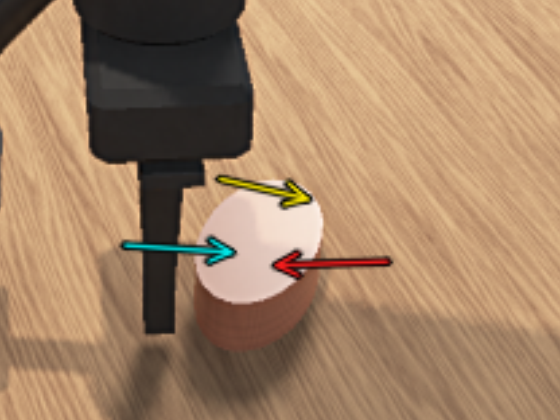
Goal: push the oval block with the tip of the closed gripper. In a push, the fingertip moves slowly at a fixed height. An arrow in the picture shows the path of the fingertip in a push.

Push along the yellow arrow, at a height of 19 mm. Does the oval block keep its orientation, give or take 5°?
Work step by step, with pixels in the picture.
The push goes from (219, 178) to (307, 198).
In the picture, it goes mostly right.
The center of mass is at (258, 262). Projected to the push's height, it's at (259, 249).
The push's line passes above the center of mass.
Pushing right, above the center of mass, turns it clockwise.
Answer: No.
